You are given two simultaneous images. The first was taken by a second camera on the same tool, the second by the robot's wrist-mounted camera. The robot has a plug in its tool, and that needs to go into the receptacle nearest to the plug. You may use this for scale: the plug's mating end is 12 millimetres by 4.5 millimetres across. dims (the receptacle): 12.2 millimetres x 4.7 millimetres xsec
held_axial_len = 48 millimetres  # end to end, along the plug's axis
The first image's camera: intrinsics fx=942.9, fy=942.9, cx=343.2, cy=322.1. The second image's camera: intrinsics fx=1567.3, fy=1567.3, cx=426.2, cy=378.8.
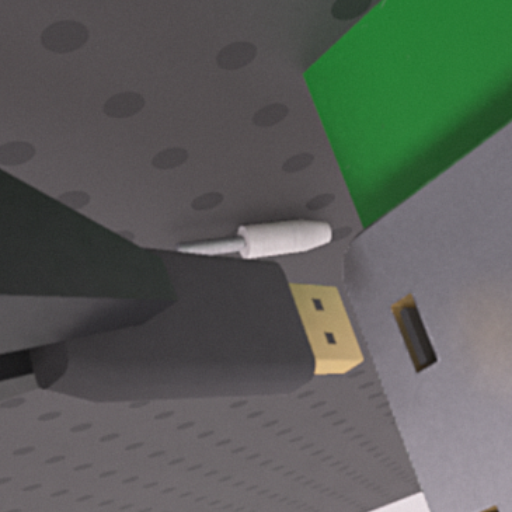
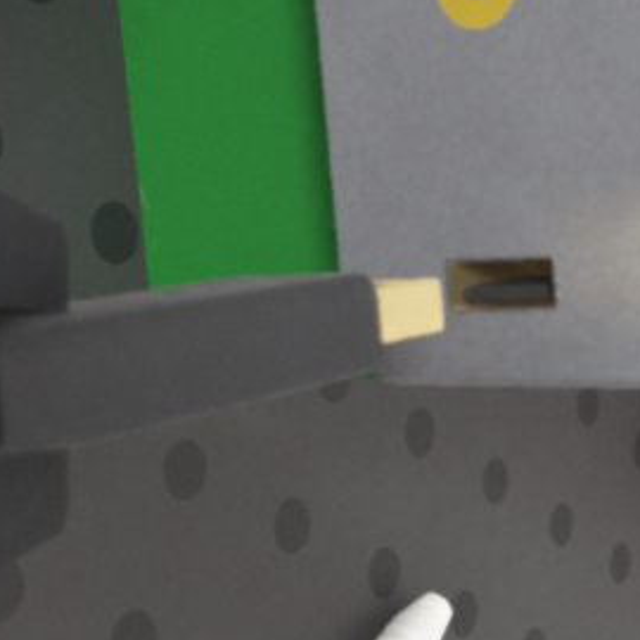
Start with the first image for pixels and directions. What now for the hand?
It's lined up and straight, so push it straight in.
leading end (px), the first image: [340, 329]
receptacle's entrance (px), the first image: [414, 333]
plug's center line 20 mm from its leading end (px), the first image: [237, 326]
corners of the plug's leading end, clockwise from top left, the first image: [316, 300], [337, 286], [365, 360], [343, 373]
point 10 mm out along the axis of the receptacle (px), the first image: [374, 331]
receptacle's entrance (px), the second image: [500, 284]
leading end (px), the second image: [388, 305]
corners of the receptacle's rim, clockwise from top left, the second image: [447, 262], [552, 257], [556, 307], [451, 309]
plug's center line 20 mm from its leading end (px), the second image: [232, 336]
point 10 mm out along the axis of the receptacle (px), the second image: [440, 296]
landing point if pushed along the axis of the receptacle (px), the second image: [500, 283]
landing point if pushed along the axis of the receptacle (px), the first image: [414, 332]
